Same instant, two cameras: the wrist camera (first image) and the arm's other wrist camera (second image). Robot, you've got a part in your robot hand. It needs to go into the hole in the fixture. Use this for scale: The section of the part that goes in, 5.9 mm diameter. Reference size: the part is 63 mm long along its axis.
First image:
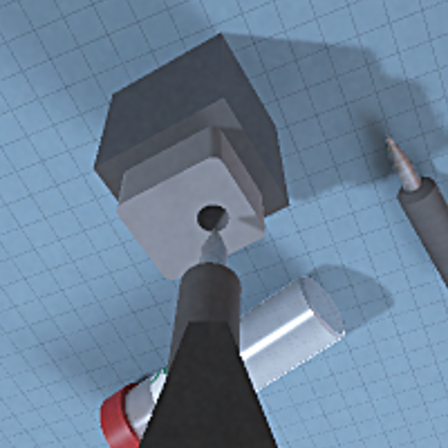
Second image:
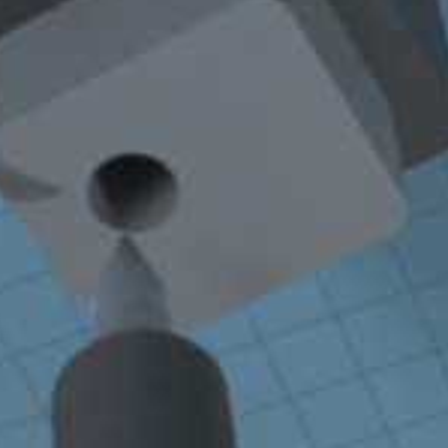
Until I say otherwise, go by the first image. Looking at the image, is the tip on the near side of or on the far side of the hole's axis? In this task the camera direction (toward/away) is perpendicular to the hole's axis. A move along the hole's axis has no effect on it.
Near side
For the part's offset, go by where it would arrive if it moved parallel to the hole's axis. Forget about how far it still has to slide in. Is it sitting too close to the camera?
Yes
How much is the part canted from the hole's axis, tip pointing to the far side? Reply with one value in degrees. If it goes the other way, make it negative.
0
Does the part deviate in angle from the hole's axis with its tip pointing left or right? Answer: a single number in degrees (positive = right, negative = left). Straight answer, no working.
3
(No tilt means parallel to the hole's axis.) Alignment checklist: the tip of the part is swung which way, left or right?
right
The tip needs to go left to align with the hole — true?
Yes
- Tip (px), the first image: (216, 229)
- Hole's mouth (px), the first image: (213, 218)
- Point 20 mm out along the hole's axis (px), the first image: (213, 269)
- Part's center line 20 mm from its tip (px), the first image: (210, 284)
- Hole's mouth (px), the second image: (132, 193)
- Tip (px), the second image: (124, 239)
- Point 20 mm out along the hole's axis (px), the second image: (131, 340)
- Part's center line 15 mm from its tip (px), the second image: (135, 351)
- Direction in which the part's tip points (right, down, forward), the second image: [-0.06, -0.54, 0.84]
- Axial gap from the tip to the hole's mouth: 5.7 mm
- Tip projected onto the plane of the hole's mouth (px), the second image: (125, 199)
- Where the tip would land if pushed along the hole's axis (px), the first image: (215, 216)
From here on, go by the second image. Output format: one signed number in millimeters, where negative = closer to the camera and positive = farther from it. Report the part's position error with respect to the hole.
0.6
